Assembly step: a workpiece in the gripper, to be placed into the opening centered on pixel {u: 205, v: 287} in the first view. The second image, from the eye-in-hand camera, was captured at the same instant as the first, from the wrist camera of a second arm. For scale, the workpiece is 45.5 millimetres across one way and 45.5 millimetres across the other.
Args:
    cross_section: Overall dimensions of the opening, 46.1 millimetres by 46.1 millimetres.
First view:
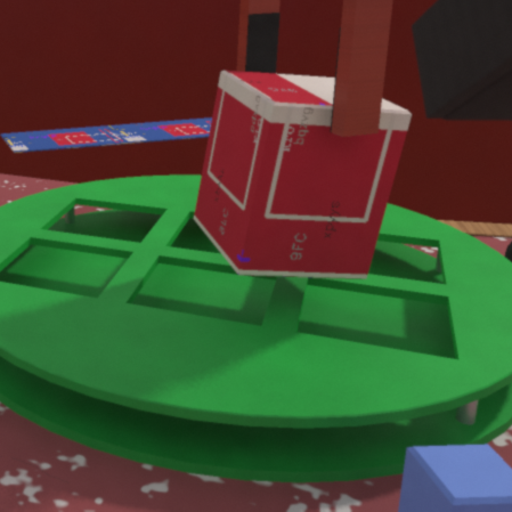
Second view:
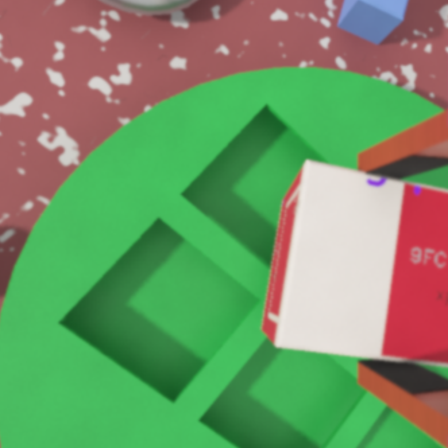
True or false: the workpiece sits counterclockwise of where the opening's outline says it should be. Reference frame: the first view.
True.
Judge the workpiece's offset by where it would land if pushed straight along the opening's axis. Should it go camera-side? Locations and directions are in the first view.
Yes.
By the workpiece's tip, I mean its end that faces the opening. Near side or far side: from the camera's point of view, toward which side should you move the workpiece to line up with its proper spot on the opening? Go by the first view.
Near side
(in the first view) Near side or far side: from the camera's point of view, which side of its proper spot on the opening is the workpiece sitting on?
Far side
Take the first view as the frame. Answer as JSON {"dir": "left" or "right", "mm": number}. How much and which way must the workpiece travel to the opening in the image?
{"dir": "left", "mm": 23}
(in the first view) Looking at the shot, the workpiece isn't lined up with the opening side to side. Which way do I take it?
Left
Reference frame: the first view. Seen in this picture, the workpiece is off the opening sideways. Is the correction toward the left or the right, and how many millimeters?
Toward the left, 23 mm
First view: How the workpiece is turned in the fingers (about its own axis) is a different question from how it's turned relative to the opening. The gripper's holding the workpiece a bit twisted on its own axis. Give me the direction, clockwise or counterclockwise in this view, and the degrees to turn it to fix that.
Counterclockwise, 10°
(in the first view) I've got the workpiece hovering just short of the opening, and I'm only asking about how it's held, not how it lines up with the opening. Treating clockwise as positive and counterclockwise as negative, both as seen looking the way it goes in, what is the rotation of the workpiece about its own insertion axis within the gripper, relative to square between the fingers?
10°
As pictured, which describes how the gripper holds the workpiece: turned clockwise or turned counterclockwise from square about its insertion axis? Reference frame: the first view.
It's held turned clockwise from square.
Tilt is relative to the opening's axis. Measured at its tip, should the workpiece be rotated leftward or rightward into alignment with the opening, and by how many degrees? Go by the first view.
Rightward, 8°
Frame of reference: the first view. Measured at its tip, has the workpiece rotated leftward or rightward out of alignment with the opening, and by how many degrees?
Leftward, 8°
